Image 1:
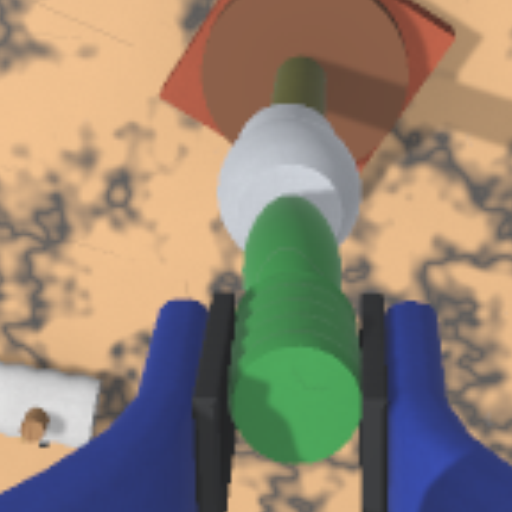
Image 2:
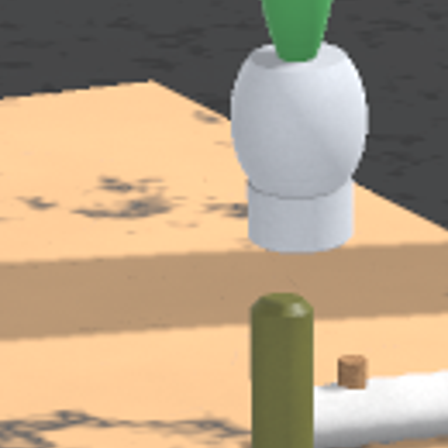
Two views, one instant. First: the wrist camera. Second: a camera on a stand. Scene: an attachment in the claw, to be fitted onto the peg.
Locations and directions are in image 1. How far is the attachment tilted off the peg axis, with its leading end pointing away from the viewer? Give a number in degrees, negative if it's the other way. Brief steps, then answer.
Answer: Leading end at (287, 152)
50 mm back along its center line: (292, 286)
If it were straight, that would be at (269, 314)
The difference has a component of 29.2 px toward the viewer
At about 8.0 px/mm, that's 29.2 / 8.0 = 3.6 mm
Its rear end leans asin(3.6 / 50) = 4° that way, so its leading end points away from the viewer
=> +4
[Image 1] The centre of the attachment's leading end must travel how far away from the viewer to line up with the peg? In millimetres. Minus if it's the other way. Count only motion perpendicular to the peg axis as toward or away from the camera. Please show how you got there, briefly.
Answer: Image 1: leading end at (287, 152), peg at (292, 158)
Image 2: leading end at (300, 235), peg at (281, 299)
Let g be the gap along the axis, d the offset away from image 1's camera, and s the offset to the right in image 1
s ≈ -0.8 mm
In image 1 it looks -0.8 mm out along the axis: 0.37 g + 0.93 d = -0.8
In image 2 it looks 9.0 mm out along the axis: 0.96 g + 0.26 d - 0.11 s = 9.0
Solving: g = 10.7 mm, d = -5.1 mm
=> +5.1
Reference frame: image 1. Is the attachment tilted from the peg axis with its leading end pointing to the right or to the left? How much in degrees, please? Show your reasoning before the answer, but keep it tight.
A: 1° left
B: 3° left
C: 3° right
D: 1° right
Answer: Leading end at (287, 152)
50 mm back along its center line: (292, 286)
If it were straight, that would be at (269, 314)
The difference has a component of 20.0 px to the right
At about 8.87 px/mm, that's 20.0 / 8.87 = 2.3 mm
Its rear end leans asin(2.3 / 50) = 3° that way, so its leading end points to the left
=> B
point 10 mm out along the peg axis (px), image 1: (290, 183)
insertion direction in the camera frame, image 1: [0.05, -0.33, 0.94]
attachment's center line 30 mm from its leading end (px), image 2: (297, 32)
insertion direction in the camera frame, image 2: [0.01, 0.92, 0.40]
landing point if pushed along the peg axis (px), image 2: (300, 307)
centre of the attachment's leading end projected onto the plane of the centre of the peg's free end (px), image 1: (290, 127)
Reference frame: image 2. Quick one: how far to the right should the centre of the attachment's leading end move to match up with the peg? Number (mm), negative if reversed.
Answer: -2.7
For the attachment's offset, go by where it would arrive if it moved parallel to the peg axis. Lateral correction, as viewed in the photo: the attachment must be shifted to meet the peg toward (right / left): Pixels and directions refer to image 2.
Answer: Left
